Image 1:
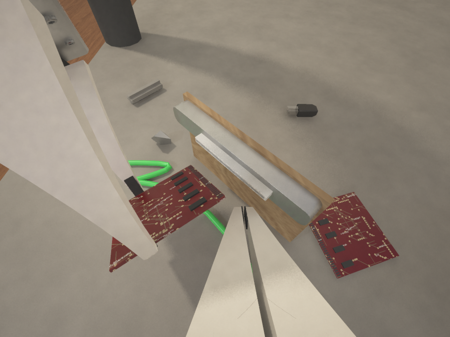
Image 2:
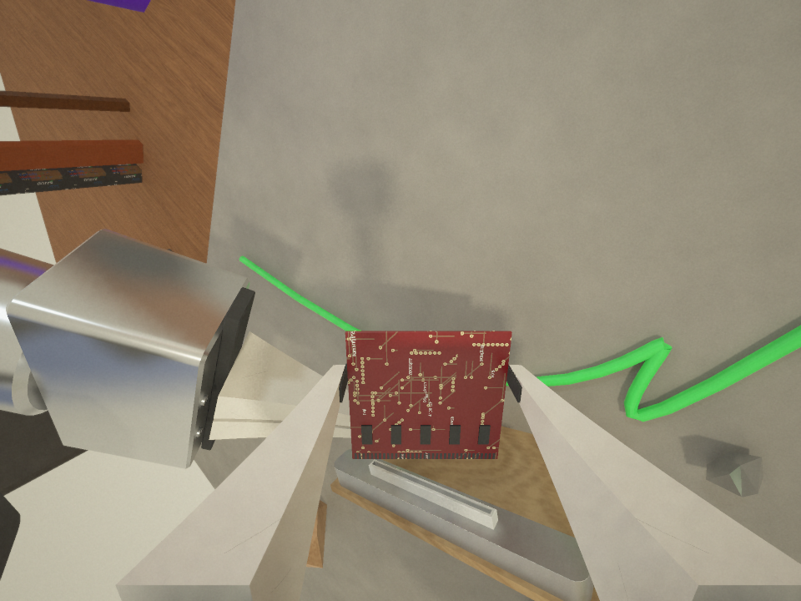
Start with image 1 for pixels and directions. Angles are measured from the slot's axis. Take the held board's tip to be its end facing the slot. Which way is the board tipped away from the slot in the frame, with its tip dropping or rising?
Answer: dropping

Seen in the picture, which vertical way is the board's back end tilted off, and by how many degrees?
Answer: Up, 6.9°

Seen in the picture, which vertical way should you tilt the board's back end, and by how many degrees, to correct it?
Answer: Down, 6.9°

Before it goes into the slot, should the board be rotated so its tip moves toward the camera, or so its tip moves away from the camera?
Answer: It should be rotated so its tip moves away from the camera.

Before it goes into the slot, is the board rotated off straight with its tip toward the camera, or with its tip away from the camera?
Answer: It's rotated with its tip toward the camera.

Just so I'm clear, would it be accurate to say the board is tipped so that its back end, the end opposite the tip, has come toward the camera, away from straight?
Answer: No

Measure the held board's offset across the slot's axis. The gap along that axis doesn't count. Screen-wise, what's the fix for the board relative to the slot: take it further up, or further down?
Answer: Take it further down on the screen.

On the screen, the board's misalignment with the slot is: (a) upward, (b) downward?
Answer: (a) upward

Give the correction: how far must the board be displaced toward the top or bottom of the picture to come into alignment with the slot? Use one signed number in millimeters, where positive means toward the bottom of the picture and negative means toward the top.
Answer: +3.9 mm

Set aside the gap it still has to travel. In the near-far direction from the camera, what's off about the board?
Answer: It's too far from the camera.
